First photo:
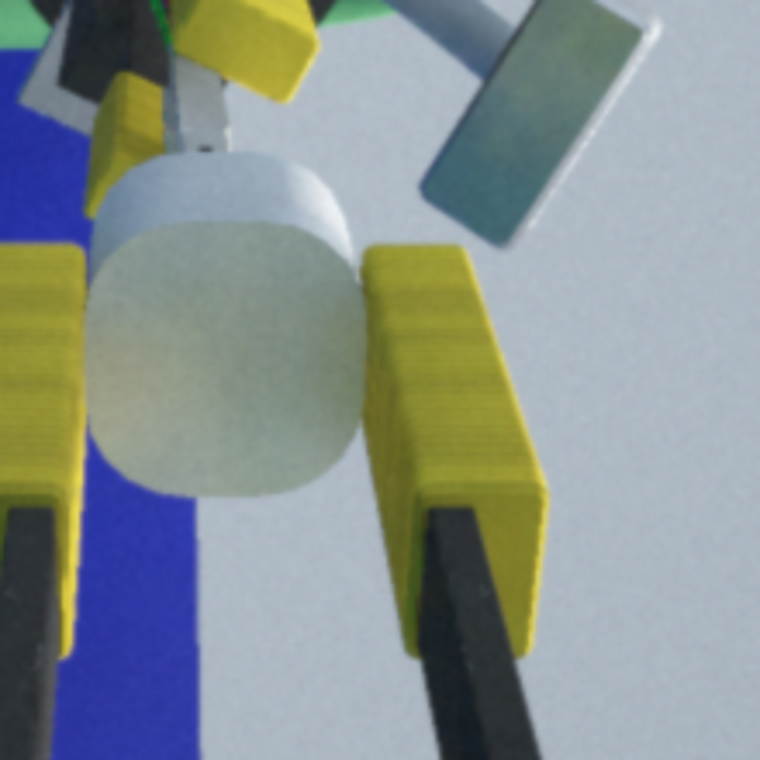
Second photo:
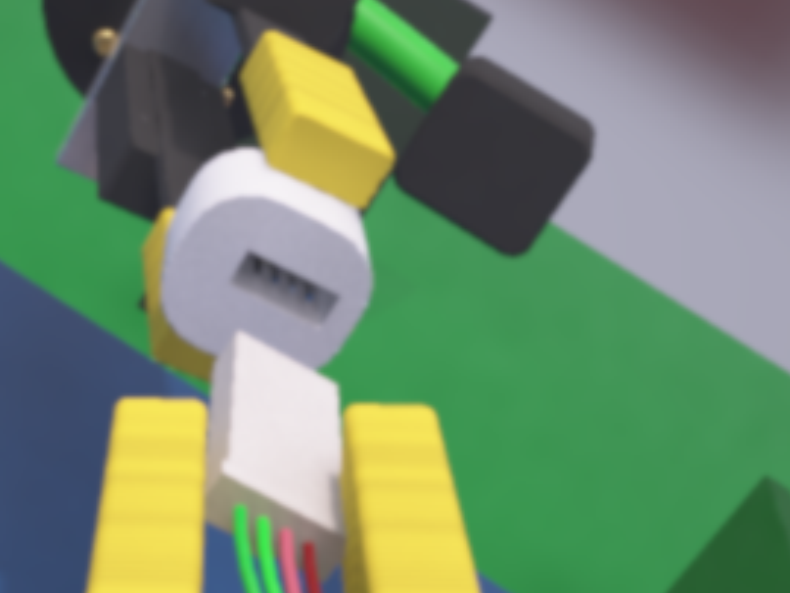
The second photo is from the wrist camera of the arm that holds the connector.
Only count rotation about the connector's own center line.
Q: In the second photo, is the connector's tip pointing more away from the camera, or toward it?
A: away
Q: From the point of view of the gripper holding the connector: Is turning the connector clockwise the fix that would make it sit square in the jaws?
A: no
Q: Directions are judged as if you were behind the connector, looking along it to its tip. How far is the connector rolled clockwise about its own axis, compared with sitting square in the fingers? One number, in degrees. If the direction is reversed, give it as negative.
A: 30
